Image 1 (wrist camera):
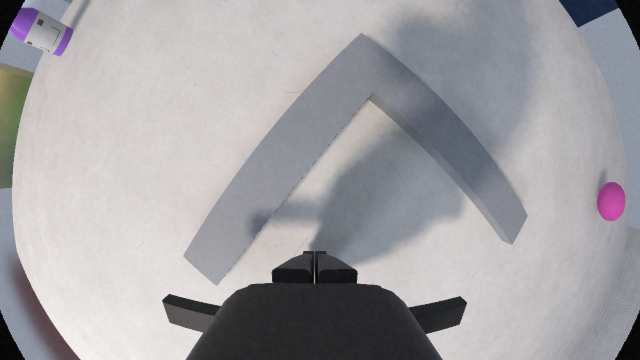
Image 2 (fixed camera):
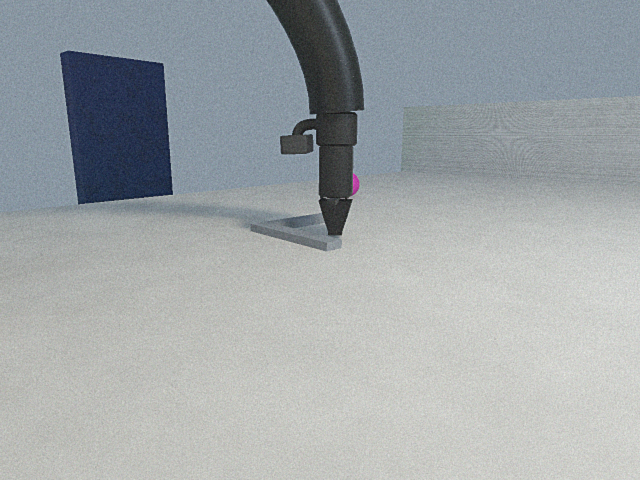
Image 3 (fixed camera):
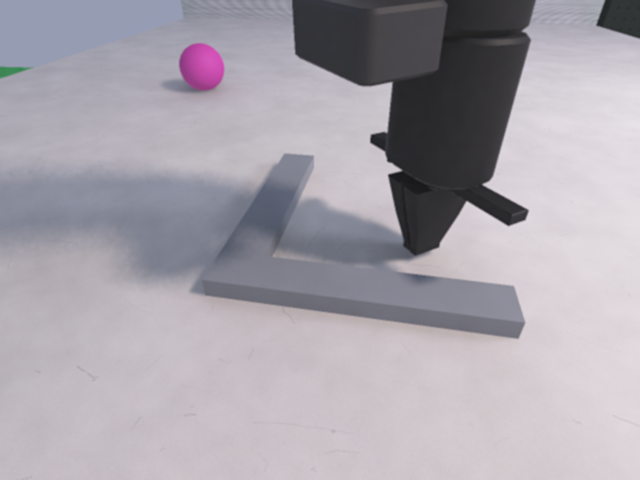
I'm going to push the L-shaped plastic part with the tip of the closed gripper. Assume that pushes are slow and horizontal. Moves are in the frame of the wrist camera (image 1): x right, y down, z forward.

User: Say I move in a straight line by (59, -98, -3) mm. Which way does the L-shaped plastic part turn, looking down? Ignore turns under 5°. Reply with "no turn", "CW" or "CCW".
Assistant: no turn

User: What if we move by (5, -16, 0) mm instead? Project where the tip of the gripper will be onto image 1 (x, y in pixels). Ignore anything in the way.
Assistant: (325, 237)
